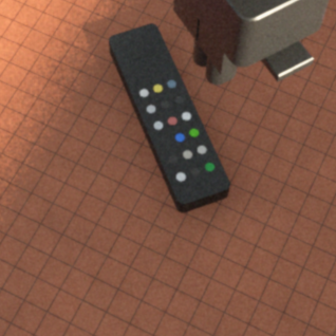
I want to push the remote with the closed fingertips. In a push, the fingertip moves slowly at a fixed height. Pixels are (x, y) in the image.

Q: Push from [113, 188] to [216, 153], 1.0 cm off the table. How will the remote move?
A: It slides, and turns counterclockwise by about 30° (seen from above).
